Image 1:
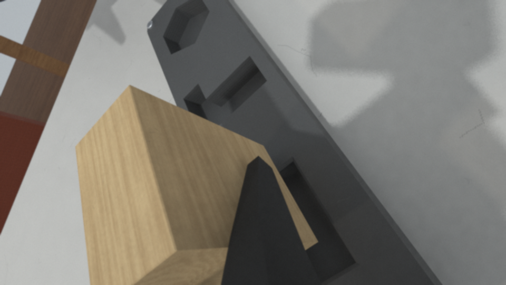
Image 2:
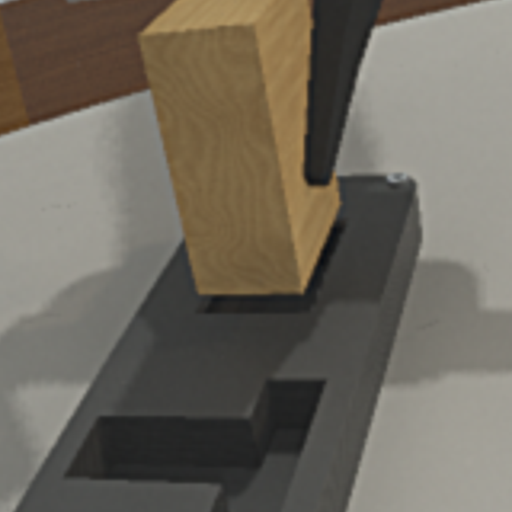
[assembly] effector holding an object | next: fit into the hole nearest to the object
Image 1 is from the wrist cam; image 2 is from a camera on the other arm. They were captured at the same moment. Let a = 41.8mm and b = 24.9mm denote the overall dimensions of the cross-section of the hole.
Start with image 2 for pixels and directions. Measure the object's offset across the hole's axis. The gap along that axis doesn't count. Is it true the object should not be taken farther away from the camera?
No
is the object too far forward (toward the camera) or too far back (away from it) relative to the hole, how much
too far forward, 9 mm
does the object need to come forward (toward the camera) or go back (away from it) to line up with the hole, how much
back, 9 mm
